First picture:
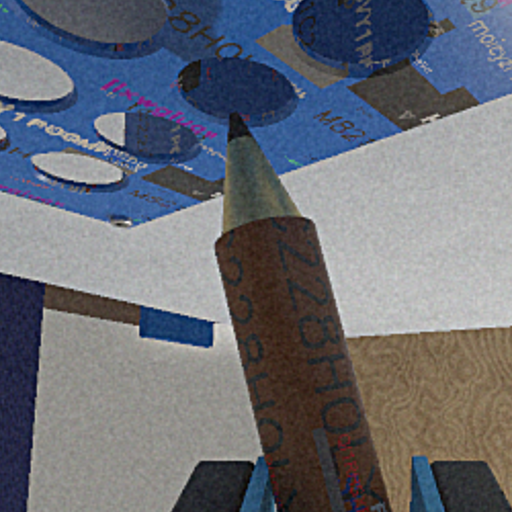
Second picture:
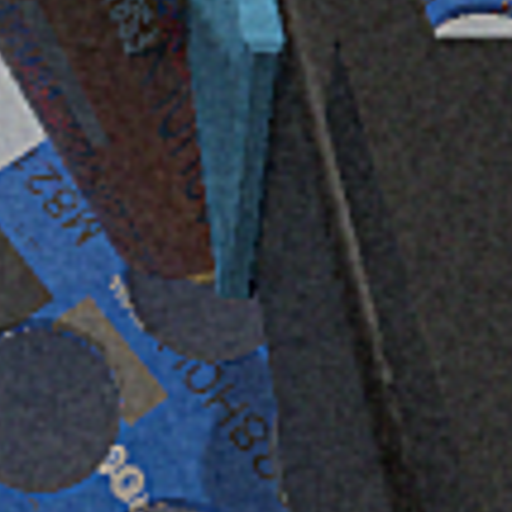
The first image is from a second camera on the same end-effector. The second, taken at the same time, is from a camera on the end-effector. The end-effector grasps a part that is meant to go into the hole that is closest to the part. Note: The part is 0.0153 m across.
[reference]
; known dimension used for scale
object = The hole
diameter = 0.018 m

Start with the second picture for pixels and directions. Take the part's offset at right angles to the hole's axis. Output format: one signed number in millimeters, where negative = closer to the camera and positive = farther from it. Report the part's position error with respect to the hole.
-1
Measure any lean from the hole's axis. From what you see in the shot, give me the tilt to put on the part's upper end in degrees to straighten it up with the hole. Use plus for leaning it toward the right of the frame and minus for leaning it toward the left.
14°
